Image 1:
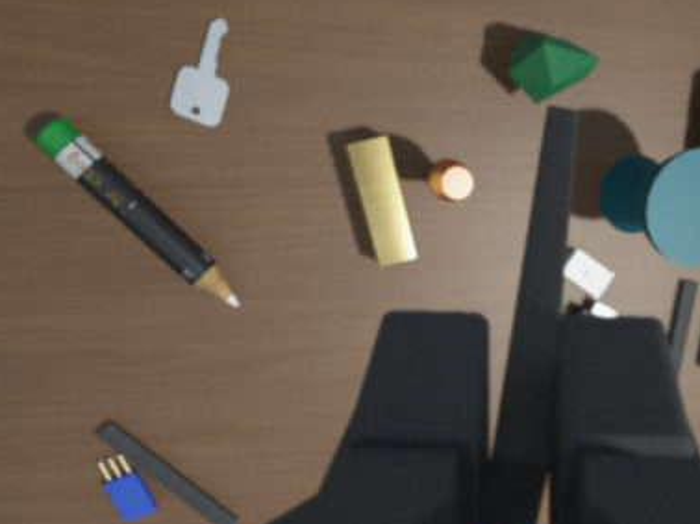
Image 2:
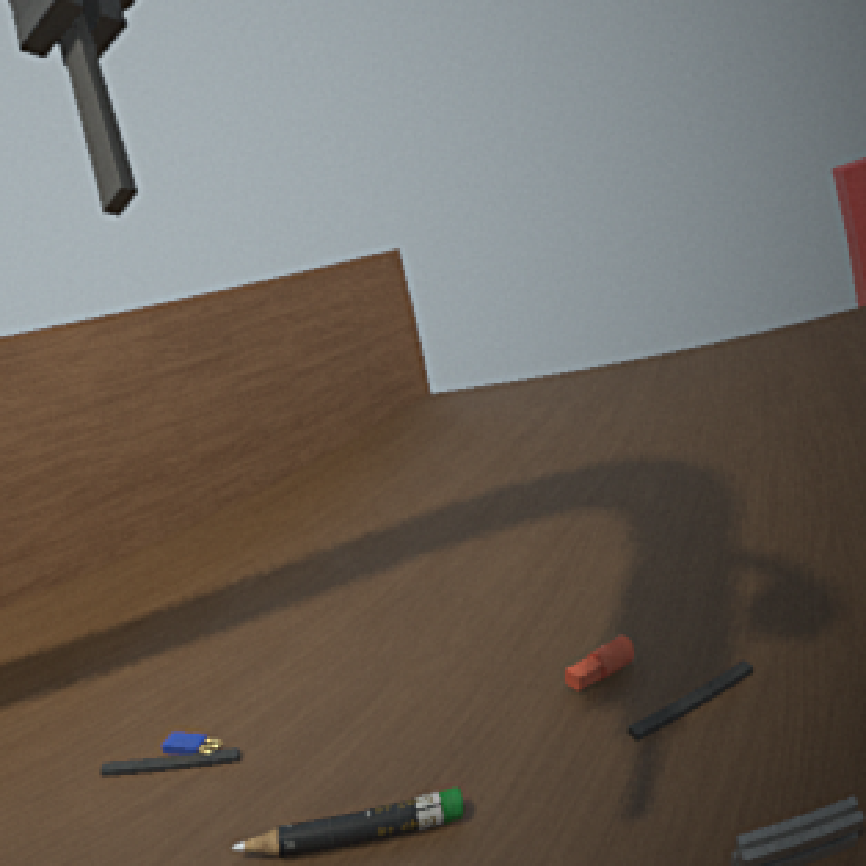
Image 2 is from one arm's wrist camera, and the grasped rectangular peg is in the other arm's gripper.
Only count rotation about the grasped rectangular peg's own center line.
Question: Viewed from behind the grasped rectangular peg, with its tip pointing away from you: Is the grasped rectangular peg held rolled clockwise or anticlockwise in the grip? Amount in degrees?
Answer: Clockwise, 6.5 degrees
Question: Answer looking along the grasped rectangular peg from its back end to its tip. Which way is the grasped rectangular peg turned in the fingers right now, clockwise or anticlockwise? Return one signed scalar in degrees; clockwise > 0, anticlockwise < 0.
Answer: 6.5
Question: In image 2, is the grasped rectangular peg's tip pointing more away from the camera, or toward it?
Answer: Toward
